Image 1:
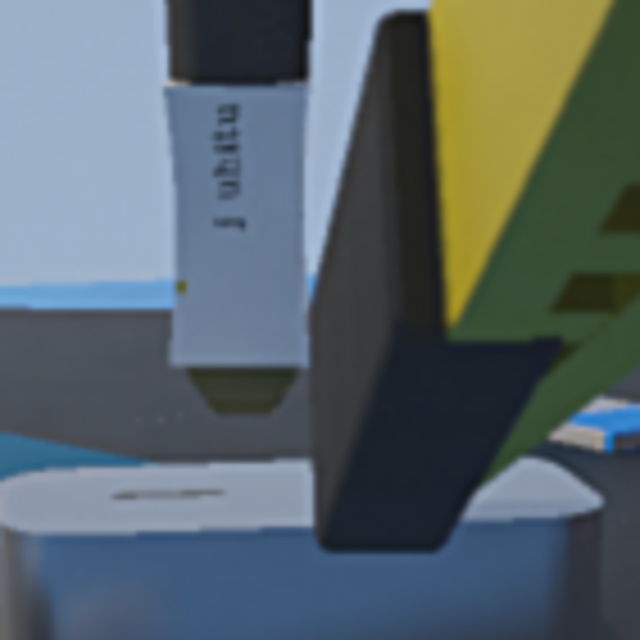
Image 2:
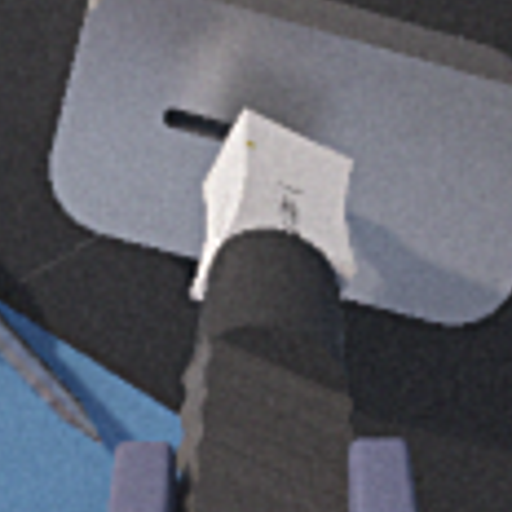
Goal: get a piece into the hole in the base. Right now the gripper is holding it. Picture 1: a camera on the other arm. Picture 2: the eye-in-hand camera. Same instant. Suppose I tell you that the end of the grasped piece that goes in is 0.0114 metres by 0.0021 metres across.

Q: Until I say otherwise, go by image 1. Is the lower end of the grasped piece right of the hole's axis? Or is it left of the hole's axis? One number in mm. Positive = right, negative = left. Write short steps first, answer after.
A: Leading end at x=242, y=412, hole at x=169, y=494
Gap along the axis ≈ 8.0 mm
Pushed straight in, it lands at x=244, y=488
Its miss has a component of 74.9 px right
Scale that way ≈ 9.65 px/mm
Offset = 74.9 / 9.65 = 7.8 mm
Final answer: +7.8
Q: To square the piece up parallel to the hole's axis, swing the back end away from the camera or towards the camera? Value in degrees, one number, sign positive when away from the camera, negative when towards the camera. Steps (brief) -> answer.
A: If it were straight, the piece would be seen about 80° from end-on
It's seen about 72° from end-on
Its back end leans 80 - 72 = 8° towards the camera, so its leading end points away from the camera
Final answer: +8
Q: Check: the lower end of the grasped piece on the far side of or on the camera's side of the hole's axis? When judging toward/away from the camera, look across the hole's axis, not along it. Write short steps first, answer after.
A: Image 1: leading end at x=242, y=412, hole at x=169, y=494
Image 2: leading end at x=278, y=150, hole at x=210, y=128
Let g be the gap along the axis, d the offset away from image 1's camera, and s the offset to the right in image 1
s ≈ 7.8 mm
In image 1 it looks 8.3 mm out along the axis: 0.98 g + 0.21 d = 8.3
In image 2 it looks 2.6 mm out along the axis: 0.25 g - 0.9 d + 0.35 s = 2.6
Solving: g = 8.0 mm, d = 2.4 mm
Final answer: Far side
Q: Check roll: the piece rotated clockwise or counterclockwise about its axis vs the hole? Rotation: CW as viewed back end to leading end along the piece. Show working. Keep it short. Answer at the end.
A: Across its leading end, its midline runs from x=212, y=412 to x=273, y=413
Matched to the hole, that would run from x=212, y=414 to x=273, y=411
So it's rolled about 11° clockwise
Final answer: Clockwise
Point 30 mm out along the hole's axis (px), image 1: x=162, y=203
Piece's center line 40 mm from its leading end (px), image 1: x=238, y=23
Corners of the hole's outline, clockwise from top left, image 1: x=112, y=493, x=224, y=489, x=226, y=494, x=113, y=498
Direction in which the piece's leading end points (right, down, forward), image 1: [0.03, 0.95, 0.31]
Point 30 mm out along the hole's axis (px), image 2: x=211, y=198
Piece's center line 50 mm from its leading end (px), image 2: x=270, y=353
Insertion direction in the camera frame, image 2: [-0.05, -0.43, 0.90]
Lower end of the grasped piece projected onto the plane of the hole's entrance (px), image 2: x=276, y=133
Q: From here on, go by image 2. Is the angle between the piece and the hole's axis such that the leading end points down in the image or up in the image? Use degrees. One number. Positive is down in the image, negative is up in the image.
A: -8
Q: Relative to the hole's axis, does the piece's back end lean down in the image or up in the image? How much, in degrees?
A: Down, 8 degrees
